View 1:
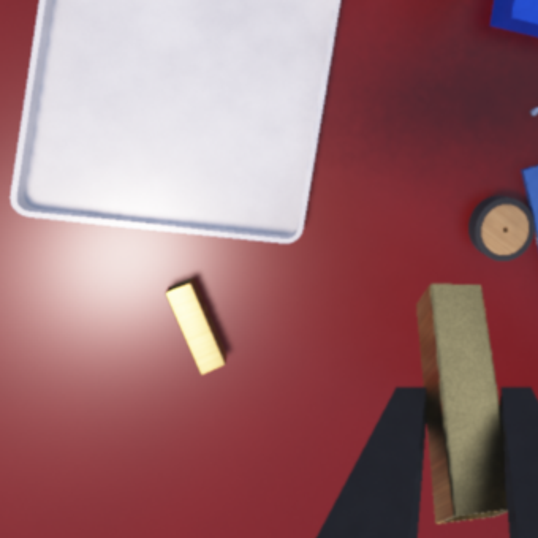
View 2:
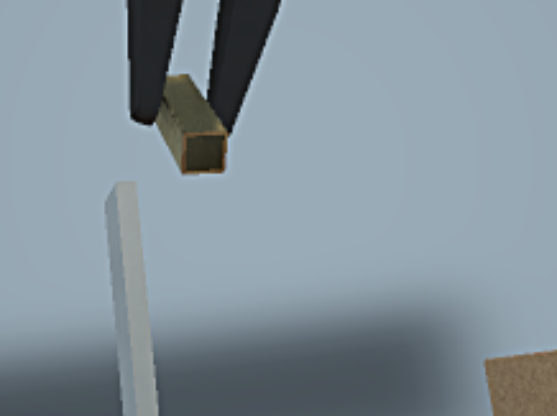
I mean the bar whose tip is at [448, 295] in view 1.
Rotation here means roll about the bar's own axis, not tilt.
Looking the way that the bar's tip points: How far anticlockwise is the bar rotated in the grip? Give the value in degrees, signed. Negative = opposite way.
-18

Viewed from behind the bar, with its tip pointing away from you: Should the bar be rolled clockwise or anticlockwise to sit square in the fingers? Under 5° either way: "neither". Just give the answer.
anticlockwise

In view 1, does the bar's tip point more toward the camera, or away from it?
away

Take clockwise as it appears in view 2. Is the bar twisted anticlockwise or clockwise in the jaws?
anticlockwise
